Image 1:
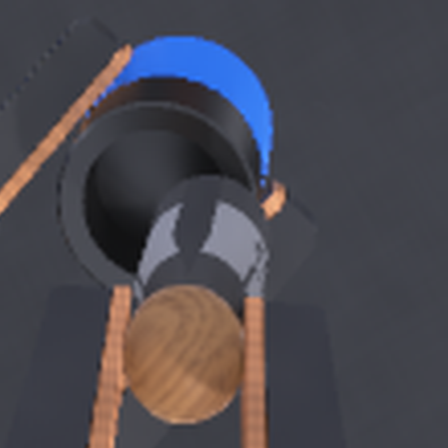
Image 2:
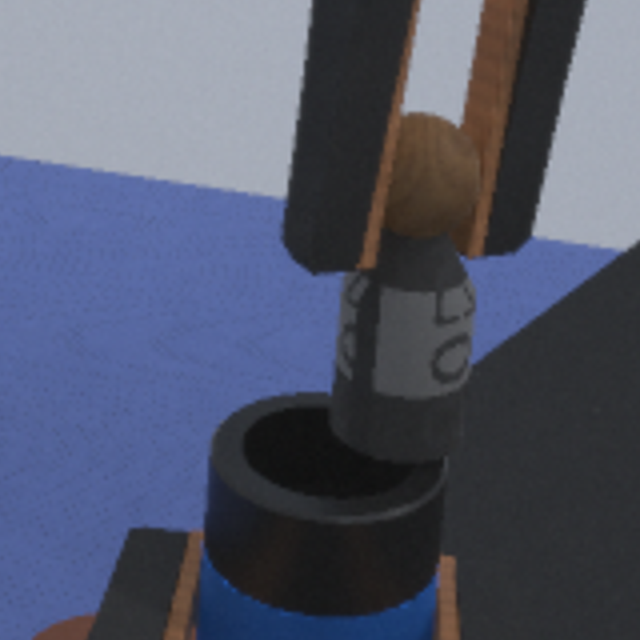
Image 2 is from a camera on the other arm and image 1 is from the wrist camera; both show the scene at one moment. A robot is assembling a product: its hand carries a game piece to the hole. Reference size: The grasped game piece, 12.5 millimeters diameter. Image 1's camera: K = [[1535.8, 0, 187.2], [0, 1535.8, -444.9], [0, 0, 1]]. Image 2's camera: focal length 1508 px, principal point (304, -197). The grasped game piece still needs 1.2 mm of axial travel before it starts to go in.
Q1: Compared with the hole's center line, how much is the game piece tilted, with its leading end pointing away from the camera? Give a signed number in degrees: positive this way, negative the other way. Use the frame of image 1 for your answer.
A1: -0.8

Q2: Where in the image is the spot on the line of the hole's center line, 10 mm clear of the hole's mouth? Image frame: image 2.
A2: (336, 345)

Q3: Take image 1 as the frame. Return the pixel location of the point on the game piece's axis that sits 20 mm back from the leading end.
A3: (190, 326)

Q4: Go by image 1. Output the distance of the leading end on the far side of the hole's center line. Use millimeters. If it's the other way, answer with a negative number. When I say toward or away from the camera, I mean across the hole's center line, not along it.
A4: 0.3

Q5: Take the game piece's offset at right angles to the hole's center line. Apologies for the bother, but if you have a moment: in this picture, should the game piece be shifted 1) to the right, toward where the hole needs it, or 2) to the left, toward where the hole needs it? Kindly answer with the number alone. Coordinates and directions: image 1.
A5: 2

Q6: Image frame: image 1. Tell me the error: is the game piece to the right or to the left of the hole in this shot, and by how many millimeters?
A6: To the right, 6.6 millimeters

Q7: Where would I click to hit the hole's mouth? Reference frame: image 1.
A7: (156, 204)

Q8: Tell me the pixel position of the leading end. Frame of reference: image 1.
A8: (212, 231)

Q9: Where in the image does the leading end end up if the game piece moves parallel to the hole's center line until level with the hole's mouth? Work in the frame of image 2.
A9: (394, 442)

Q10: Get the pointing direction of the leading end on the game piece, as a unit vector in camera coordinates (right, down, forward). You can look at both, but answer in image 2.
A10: [-0.08, 0.99, 0.12]

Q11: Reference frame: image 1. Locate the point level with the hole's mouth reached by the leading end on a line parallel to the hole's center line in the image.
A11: (213, 227)

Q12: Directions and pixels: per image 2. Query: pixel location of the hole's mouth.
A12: (328, 449)

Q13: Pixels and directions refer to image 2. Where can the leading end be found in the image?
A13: (395, 430)

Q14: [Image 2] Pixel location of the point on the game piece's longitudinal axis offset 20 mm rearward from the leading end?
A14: (415, 225)
